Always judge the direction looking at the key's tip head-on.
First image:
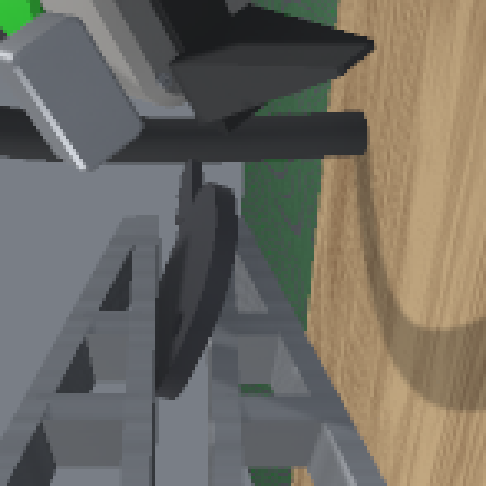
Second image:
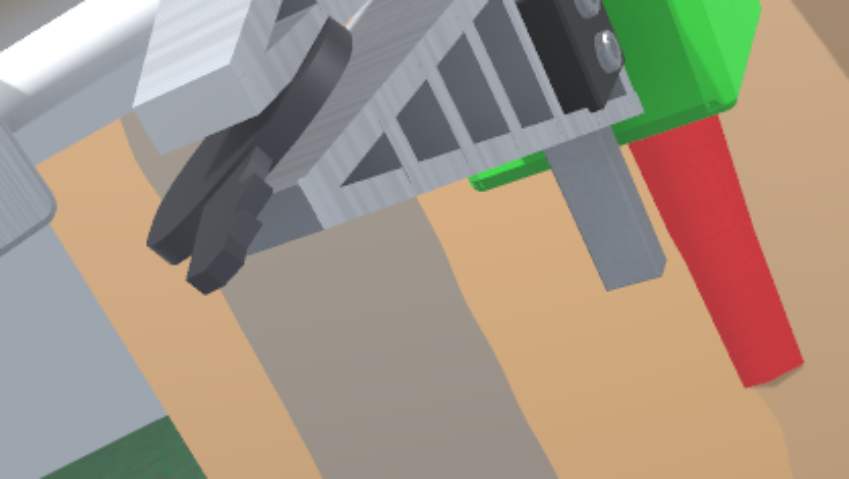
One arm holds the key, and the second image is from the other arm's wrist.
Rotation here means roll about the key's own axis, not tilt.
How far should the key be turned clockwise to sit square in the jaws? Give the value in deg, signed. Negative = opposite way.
19.8
